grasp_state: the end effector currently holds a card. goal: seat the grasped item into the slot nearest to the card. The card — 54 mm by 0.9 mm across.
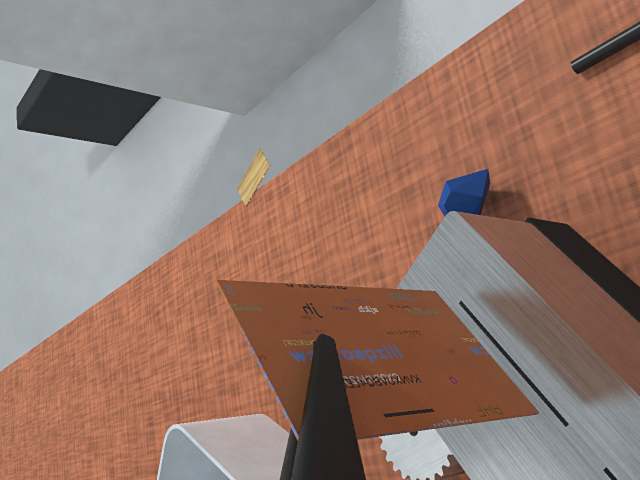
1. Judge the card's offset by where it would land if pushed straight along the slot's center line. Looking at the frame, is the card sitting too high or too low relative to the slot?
Too high
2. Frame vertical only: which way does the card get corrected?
Toward the bottom
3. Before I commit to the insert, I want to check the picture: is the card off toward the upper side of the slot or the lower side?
It's off toward the upper side in the picture.
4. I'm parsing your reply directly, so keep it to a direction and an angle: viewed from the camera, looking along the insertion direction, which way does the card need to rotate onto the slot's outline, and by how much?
clockwise 2°
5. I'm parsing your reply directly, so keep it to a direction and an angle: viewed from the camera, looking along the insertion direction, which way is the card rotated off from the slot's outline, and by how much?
counterclockwise 2°
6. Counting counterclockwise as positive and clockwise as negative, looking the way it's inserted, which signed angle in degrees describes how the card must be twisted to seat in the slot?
-2°
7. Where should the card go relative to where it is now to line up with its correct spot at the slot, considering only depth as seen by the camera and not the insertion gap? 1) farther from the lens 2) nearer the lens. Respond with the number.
2
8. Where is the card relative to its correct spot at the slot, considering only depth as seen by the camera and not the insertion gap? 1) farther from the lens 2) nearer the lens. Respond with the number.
1
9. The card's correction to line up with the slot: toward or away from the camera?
Toward
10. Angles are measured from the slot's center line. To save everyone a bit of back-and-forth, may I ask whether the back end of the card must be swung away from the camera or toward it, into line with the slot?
Toward
